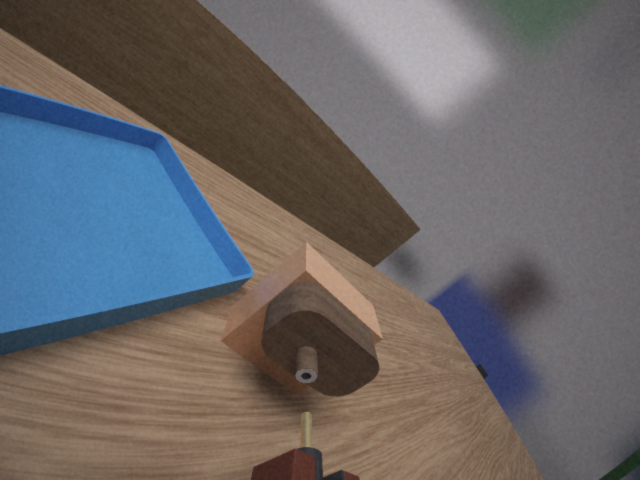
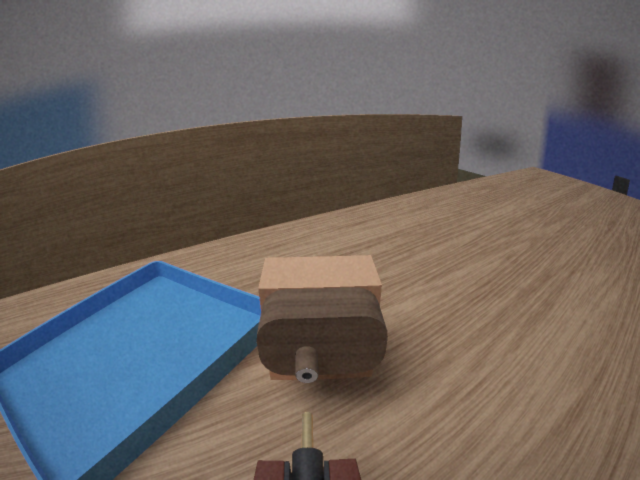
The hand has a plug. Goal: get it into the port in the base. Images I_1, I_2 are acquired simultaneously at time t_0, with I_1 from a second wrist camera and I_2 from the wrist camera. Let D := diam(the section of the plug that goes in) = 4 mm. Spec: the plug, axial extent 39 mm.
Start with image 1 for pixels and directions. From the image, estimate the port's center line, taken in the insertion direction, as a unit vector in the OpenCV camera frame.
[-0.03, -0.41, 0.91]

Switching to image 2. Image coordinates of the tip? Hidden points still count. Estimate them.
(307, 413)

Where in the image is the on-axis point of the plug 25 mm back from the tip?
(307, 472)

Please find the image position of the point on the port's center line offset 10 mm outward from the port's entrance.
(307, 394)

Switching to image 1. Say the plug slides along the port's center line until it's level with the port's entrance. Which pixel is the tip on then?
(306, 376)

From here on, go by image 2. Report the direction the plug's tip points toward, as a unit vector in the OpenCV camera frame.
[-0.03, -0.41, 0.91]

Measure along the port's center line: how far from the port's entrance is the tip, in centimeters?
1.99 cm

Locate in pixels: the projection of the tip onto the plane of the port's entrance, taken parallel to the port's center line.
(306, 375)

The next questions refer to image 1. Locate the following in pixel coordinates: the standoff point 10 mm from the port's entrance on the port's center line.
(306, 394)

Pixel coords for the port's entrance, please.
(306, 376)

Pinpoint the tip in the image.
(306, 413)

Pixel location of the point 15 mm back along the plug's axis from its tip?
(306, 447)

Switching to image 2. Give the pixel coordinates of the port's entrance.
(306, 375)

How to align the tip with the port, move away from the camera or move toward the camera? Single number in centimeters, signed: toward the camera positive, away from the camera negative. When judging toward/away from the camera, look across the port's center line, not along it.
0.00

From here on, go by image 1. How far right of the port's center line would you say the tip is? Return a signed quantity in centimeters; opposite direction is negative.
0.00
